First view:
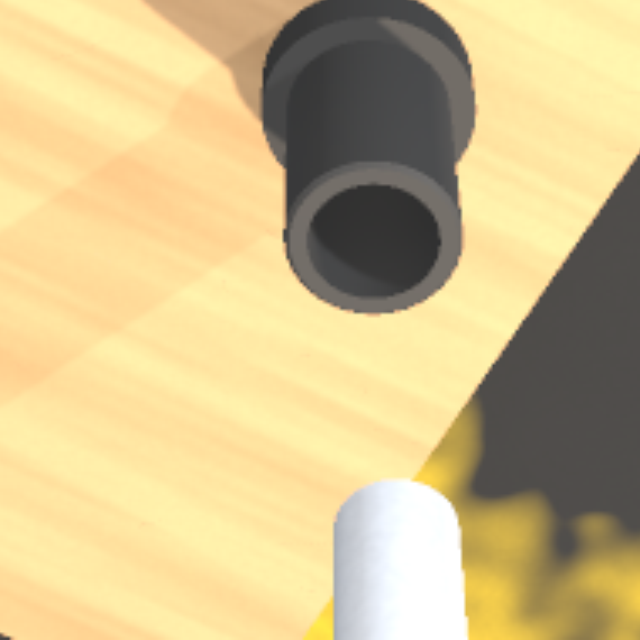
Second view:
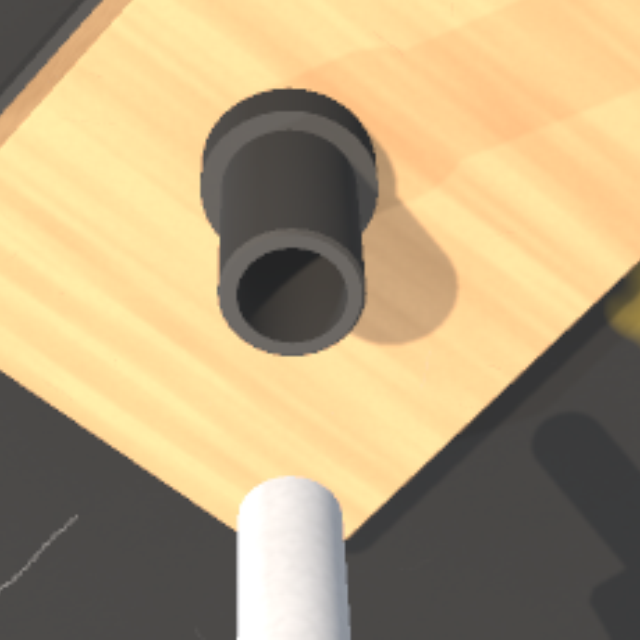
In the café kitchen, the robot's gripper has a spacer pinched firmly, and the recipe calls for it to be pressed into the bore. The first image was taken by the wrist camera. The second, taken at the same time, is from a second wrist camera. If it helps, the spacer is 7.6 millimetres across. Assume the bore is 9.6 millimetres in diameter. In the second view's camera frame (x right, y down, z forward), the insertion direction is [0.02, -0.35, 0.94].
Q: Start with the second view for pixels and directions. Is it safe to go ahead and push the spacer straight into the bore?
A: Yes. It's lined up and straight, so push it straight in.
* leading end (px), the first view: x=396, y=530
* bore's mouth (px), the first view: x=373, y=241
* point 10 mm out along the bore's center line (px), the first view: x=377, y=326
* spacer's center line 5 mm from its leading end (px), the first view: x=398, y=589
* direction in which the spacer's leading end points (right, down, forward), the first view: [0.02, -0.35, 0.94]
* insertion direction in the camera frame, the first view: [0.02, -0.35, 0.94]
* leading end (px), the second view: x=290, y=519
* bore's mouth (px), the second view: x=292, y=295
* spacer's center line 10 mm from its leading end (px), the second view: x=293, y=618
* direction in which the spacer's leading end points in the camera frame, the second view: [0.01, -0.35, 0.93]
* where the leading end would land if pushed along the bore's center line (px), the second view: x=285, y=289
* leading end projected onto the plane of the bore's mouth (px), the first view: x=383, y=248
